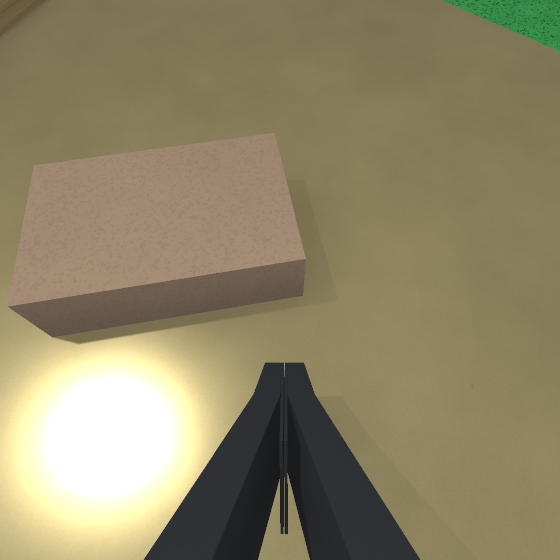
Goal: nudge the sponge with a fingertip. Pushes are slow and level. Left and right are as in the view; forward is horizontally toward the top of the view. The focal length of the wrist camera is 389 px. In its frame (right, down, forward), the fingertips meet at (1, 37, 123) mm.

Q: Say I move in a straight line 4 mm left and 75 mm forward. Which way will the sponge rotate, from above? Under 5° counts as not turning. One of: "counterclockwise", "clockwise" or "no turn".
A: counterclockwise

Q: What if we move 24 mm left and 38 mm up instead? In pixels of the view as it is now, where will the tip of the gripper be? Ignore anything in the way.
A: (179, 360)

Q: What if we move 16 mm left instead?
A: (232, 397)
